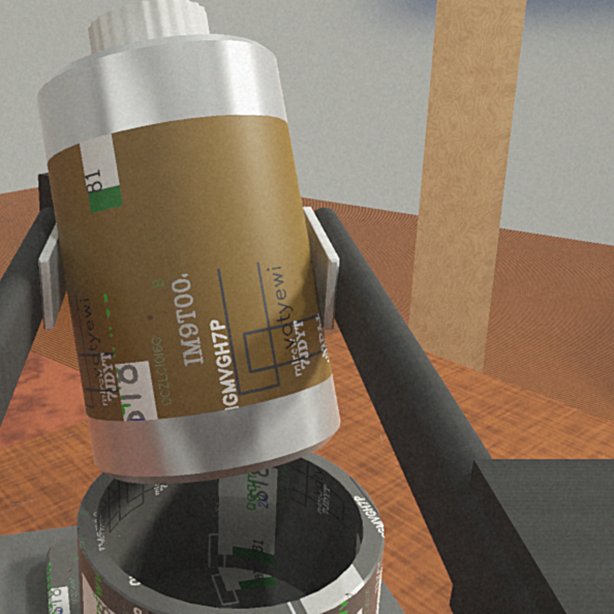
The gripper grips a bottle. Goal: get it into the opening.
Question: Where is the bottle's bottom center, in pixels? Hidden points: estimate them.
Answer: [218, 447]

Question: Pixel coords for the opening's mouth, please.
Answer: [228, 510]

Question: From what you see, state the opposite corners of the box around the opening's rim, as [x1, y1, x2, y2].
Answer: [96, 441, 363, 608]

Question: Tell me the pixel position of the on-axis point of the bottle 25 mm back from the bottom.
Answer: [198, 332]

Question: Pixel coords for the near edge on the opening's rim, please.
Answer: [227, 608]

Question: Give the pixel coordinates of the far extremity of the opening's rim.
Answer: [228, 441]

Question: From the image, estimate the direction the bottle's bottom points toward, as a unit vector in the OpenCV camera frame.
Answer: [0.16, 0.98, -0.06]

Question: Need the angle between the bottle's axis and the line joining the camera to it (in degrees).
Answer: 77

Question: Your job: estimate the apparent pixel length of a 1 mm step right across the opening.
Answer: 4.7

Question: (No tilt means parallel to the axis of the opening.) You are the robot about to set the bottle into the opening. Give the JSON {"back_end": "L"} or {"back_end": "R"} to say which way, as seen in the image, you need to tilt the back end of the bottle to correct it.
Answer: {"back_end": "R"}

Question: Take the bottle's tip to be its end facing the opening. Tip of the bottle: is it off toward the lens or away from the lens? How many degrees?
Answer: Toward the lens, 18°

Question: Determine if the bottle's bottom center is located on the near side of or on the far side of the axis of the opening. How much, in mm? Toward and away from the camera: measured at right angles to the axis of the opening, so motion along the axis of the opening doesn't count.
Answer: 3.8 mm to the far side

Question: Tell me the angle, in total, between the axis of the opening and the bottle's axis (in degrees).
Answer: 21
